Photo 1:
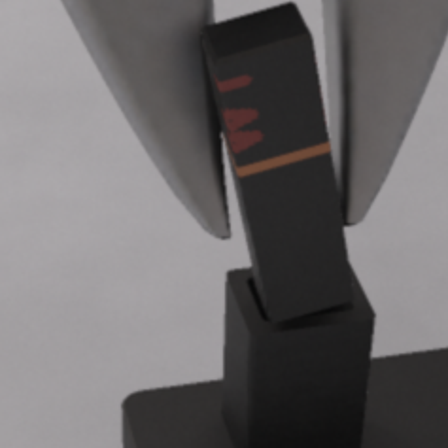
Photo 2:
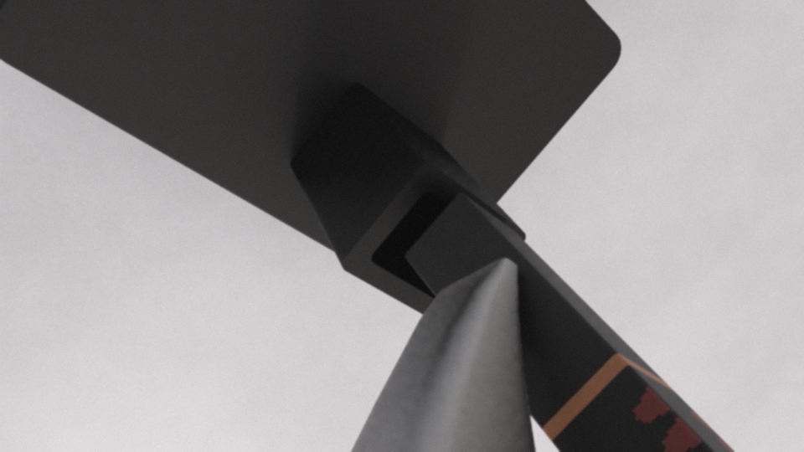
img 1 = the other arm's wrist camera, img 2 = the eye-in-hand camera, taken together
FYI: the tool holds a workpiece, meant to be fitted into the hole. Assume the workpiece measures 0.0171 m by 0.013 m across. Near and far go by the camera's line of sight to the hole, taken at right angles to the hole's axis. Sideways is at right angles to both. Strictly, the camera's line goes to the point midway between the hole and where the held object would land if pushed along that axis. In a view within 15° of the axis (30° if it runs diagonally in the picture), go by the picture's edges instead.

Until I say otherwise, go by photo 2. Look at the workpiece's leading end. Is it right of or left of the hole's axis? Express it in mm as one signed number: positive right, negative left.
3.7
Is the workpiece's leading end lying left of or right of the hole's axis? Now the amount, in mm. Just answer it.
Right, 3.7 mm
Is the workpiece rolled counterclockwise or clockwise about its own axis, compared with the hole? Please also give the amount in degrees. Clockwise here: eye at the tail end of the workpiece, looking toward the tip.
Clockwise, 2°
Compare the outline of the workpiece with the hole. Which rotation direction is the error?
Clockwise
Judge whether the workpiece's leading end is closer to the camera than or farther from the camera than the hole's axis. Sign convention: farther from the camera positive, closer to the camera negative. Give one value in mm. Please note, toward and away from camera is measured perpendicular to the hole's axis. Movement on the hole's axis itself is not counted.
-1.0
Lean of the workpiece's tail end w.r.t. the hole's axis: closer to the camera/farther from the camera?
Farther
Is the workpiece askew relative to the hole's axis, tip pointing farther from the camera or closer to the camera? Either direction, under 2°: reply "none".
Closer
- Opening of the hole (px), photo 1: (299, 293)
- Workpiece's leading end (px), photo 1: (305, 294)
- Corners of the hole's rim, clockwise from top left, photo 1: (244, 278), (334, 266), (355, 309), (263, 322)
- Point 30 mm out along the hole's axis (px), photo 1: (308, 164)
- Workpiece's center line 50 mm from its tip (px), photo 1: (263, 76)
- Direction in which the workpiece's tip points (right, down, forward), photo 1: [0.21, 0.70, 0.68]
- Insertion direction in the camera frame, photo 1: [0.01, 0.74, 0.67]
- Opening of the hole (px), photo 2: (437, 250)
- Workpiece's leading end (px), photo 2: (459, 241)
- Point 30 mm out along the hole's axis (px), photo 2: (523, 368)
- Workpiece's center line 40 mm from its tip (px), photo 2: (630, 431)
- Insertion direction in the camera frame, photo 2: [-0.33, -0.48, 0.81]
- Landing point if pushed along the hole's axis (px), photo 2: (453, 233)
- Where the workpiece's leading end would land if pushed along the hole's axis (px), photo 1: (304, 305)
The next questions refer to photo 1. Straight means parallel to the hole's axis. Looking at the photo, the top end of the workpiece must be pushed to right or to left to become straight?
right
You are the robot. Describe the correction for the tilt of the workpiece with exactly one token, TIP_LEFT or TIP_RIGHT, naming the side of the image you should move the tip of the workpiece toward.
TIP_LEFT
